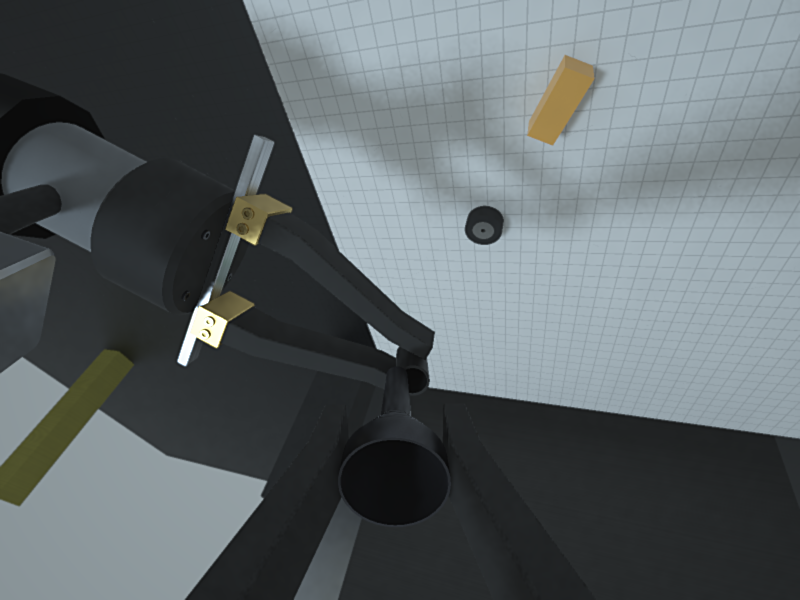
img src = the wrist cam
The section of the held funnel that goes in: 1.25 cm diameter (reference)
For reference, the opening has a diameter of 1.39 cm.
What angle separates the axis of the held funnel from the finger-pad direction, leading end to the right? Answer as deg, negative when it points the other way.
0

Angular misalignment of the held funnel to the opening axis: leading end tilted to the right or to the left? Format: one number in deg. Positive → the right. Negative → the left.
0

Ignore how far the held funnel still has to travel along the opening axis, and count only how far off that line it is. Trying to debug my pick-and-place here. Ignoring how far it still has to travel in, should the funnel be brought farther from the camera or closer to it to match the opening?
Farther
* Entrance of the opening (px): (412, 380)
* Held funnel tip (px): (396, 375)
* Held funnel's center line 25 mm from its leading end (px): (396, 406)
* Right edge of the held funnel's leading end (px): (407, 375)
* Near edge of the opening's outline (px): (412, 368)
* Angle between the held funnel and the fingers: 0 degrees
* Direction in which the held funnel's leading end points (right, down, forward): [0.03, -0.33, 0.94]
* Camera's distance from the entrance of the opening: 19.8 cm
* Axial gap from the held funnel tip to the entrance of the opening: 2 mm
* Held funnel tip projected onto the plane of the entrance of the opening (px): (396, 373)
